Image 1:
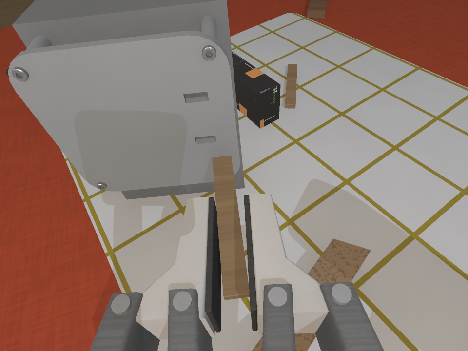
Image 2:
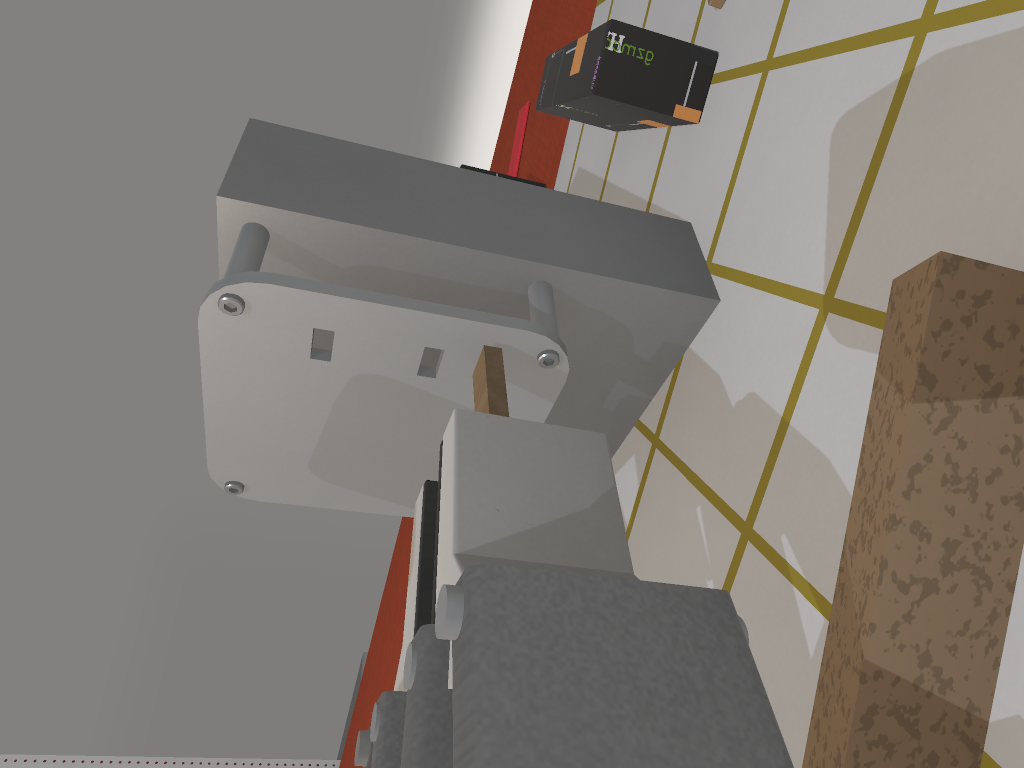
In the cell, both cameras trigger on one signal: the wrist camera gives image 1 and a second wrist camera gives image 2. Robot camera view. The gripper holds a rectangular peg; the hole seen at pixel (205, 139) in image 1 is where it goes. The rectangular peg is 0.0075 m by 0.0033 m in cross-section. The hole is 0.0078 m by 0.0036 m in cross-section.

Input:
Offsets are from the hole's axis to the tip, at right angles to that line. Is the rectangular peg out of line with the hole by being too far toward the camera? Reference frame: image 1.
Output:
No

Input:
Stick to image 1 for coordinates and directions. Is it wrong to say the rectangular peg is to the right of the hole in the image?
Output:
No

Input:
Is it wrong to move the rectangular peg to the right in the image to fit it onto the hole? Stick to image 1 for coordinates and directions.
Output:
Yes

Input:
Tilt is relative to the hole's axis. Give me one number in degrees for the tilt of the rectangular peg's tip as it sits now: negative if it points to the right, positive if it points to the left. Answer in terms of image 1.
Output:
+3°

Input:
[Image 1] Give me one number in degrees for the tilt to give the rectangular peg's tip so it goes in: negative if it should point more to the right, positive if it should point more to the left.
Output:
-3°

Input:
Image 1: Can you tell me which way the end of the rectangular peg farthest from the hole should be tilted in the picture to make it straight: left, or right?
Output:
Left
